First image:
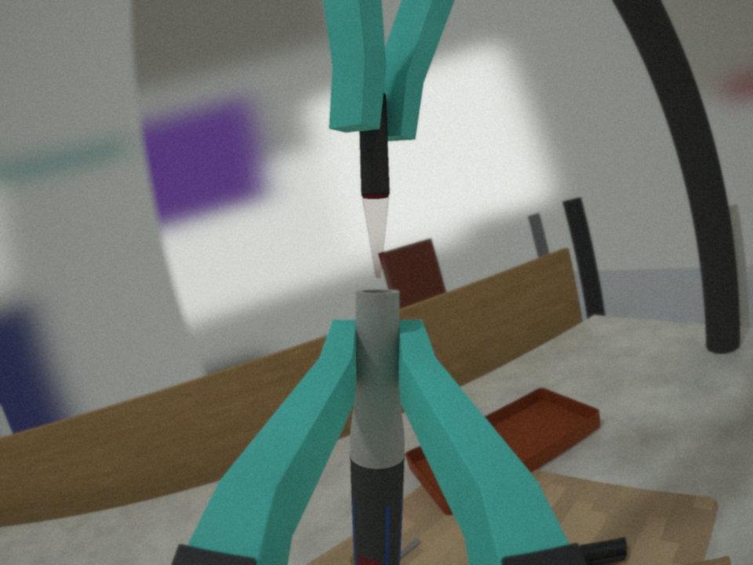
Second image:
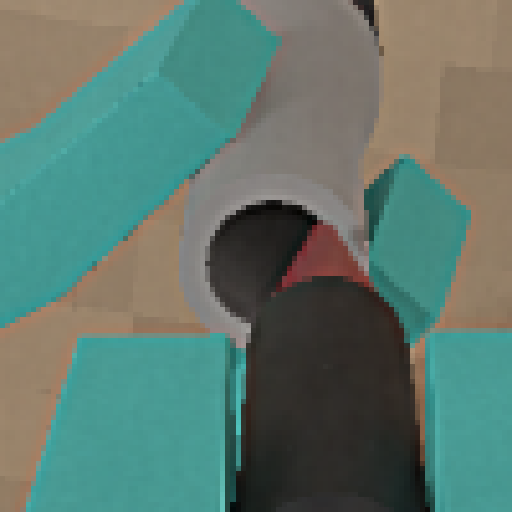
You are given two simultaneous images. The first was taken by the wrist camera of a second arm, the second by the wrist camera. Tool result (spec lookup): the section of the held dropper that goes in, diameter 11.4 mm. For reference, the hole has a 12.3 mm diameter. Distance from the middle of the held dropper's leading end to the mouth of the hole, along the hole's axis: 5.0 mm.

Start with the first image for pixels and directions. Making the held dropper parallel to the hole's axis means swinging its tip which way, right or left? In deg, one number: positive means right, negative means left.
-2
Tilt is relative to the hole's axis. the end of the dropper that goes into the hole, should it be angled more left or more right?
left
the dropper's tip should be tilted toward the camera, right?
no
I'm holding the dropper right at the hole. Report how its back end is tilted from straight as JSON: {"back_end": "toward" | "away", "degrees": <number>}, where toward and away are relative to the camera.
{"back_end": "away", "degrees": 2}
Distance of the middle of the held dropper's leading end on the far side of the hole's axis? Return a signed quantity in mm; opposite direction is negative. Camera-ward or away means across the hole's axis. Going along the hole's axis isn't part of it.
6
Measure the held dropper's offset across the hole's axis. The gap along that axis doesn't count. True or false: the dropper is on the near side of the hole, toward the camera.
False
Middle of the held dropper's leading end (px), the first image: (378, 277)
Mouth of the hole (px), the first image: (377, 291)
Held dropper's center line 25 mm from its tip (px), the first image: (376, 217)
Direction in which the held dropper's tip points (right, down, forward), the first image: [0.03, 1.00, 0.06]
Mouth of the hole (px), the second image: (273, 264)
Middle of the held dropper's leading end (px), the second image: (324, 234)
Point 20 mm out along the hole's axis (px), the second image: (270, 340)
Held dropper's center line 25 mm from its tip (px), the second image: (326, 317)
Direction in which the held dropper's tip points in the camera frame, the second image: [0.00, -0.21, 0.98]
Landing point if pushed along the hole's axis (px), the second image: (324, 217)
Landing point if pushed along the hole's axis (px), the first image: (378, 289)
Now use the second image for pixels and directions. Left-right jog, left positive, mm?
5 mm
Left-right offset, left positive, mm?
-5 mm
